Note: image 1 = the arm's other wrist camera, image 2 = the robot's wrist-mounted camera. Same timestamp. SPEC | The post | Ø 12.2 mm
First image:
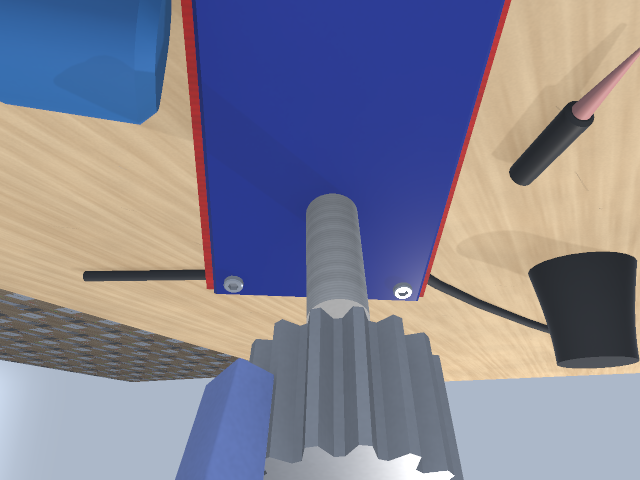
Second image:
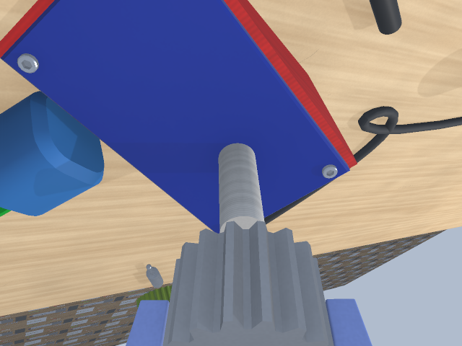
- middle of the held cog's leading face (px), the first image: x=342, y=374
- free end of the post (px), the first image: x=338, y=320
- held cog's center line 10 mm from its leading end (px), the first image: x=343, y=425
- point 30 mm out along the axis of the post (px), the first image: x=347, y=475
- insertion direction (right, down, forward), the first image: [-0.02, -0.66, 0.75]
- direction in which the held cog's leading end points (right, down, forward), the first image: [0.01, -0.63, 0.77]
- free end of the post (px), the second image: x=242, y=232
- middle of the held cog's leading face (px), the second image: x=246, y=269
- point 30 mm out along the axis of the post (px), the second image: x=251, y=341
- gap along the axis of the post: 12.0 mm
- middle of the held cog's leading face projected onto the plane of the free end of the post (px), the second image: x=243, y=232
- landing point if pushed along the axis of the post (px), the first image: x=338, y=320
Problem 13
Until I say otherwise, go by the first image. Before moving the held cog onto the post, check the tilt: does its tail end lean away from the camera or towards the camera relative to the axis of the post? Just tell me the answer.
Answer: towards
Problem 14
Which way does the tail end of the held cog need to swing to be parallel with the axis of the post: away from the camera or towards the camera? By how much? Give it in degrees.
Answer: 2.2° away
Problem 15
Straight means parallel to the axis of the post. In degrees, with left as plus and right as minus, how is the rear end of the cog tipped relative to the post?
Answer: +2.0°
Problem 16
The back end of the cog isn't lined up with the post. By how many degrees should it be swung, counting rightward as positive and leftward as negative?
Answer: +2.0°
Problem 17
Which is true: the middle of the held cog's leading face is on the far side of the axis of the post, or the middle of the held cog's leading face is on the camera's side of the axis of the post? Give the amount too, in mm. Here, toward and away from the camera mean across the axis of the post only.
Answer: 0.1 mm to the far side
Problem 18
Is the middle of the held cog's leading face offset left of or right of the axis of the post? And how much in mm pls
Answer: 0.1 mm right
